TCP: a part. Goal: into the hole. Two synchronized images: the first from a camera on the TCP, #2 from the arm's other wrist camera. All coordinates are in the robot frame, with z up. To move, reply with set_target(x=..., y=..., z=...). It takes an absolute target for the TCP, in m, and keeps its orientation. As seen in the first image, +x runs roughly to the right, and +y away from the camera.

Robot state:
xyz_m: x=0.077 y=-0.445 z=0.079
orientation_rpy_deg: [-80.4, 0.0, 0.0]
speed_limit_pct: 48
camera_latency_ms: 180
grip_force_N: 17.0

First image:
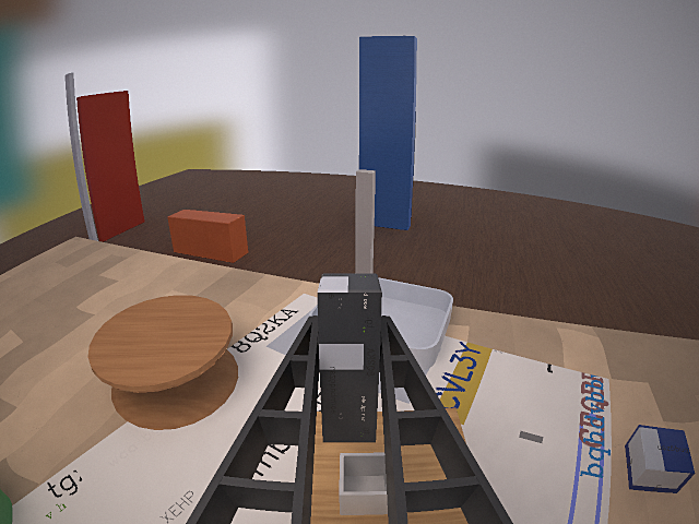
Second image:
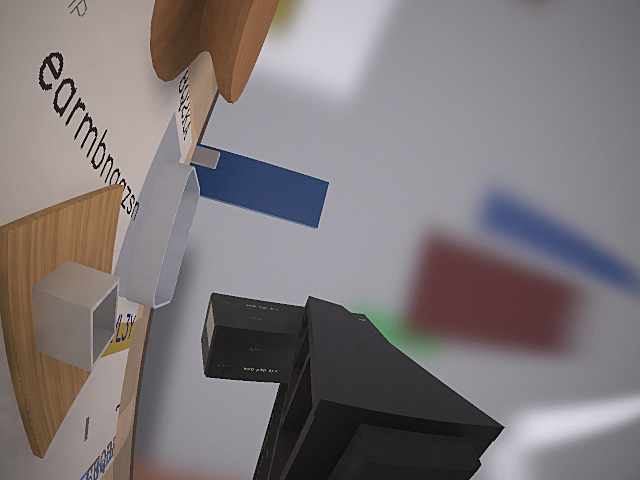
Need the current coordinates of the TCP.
x=0.077 y=-0.445 z=0.079
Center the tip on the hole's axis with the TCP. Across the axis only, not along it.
set_target(x=0.086, y=-0.445, z=0.079)
